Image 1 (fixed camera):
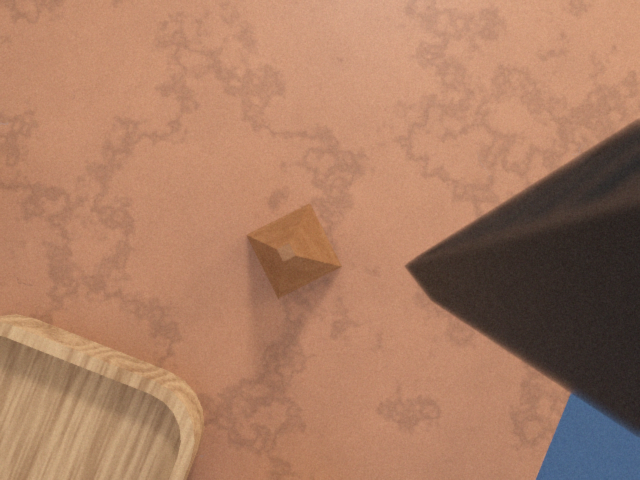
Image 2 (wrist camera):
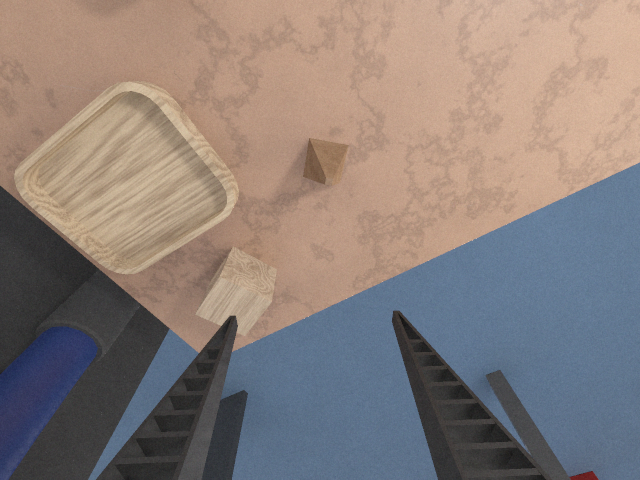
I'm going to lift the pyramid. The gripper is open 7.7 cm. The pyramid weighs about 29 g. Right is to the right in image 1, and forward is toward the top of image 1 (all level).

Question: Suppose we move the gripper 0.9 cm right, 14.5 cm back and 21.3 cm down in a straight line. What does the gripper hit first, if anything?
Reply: The cube
